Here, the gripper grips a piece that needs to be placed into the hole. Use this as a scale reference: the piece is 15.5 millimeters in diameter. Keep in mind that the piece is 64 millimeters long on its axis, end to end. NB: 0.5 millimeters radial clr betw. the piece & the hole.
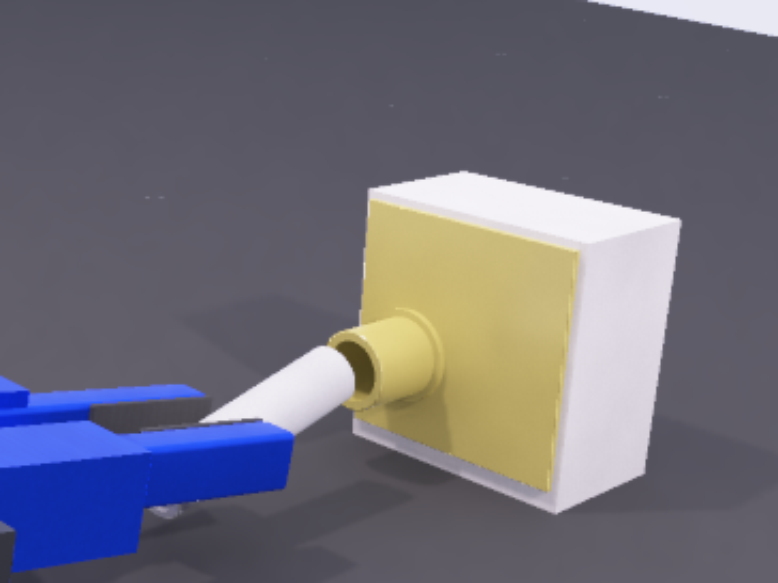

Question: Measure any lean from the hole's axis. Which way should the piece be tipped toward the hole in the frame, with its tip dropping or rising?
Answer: dropping
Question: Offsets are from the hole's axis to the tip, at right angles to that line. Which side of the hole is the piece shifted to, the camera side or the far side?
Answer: The camera side, 4.8 mm.
